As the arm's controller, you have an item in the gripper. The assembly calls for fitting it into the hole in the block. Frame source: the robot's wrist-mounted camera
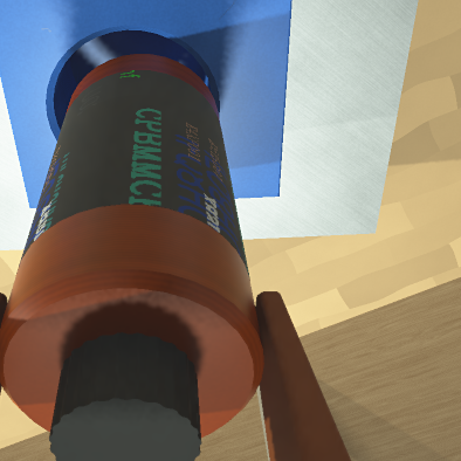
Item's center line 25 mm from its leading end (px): (140, 166)
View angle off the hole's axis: 26.3 degrees
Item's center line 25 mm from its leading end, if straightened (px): (140, 166)
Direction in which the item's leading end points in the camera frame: [0.00, -0.54, 0.84]
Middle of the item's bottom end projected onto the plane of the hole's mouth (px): (143, 119)
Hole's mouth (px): (133, 110)
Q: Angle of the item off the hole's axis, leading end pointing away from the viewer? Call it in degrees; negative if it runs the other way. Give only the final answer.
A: 0.0
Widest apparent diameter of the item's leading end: 137 px
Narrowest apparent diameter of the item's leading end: 122 px
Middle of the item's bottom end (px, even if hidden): (143, 123)
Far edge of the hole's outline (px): (128, 177)
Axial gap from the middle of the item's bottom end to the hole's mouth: 3 mm
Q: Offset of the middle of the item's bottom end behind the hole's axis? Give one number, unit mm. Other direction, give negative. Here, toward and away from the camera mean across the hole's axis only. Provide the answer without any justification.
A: +3
